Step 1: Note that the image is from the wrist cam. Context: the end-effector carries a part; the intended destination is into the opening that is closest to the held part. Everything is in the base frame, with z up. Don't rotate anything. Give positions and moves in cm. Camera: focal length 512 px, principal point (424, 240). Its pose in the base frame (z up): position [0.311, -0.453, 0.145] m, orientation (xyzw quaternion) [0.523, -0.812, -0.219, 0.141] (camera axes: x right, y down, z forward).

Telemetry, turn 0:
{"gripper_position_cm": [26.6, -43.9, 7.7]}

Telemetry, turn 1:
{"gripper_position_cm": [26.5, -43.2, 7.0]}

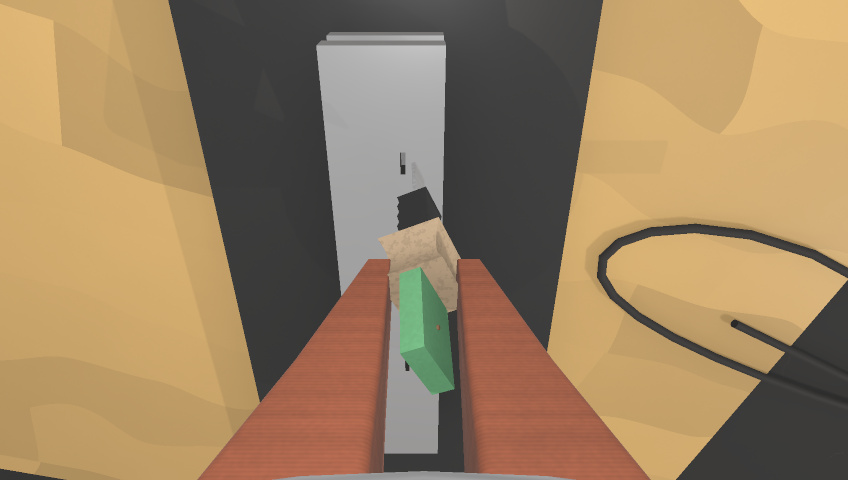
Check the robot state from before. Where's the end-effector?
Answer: [26.5, -43.2, 7.0]
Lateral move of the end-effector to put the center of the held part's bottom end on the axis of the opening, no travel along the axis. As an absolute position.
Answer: [26.5, -42.8, 7.0]
